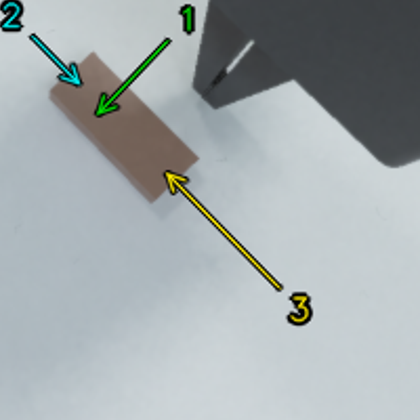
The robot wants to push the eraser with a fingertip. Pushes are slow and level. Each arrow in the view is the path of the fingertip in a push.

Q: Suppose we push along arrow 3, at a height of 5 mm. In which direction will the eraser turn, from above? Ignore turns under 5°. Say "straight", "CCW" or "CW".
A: straight
